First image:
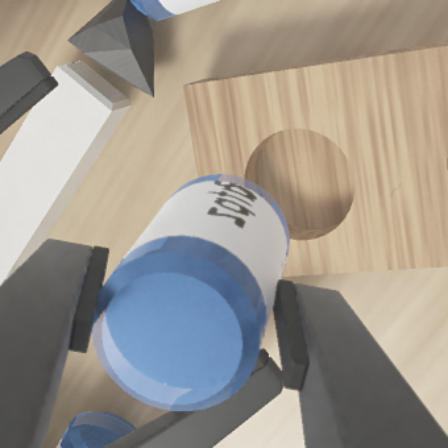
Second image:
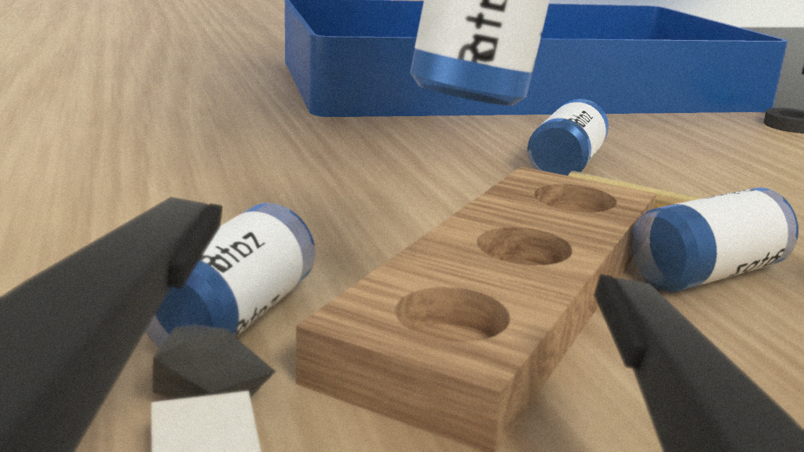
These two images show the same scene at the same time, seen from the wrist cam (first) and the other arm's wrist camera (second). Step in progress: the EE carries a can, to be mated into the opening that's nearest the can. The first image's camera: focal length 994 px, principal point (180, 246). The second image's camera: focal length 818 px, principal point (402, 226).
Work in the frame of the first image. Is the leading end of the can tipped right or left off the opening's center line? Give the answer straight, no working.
Left
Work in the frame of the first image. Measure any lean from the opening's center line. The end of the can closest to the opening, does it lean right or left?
It leans left.
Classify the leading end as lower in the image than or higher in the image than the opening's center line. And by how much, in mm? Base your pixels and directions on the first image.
Higher, 1 mm
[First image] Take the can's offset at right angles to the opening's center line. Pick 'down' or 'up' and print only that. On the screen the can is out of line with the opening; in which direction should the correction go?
down
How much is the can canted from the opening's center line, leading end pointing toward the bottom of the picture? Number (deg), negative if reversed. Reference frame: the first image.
-2.1
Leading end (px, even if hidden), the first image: (224, 235)
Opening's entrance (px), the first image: (298, 185)
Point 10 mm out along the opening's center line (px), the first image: (284, 195)
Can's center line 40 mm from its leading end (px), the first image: (177, 327)
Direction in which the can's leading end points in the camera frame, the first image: [0.20, -0.31, 0.93]
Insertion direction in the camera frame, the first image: [0.38, -0.26, 0.89]
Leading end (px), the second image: (465, 94)
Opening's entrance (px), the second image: (452, 312)
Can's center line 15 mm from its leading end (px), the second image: (483, 14)
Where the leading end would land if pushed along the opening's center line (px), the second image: (449, 310)
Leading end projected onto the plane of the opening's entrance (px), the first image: (299, 180)
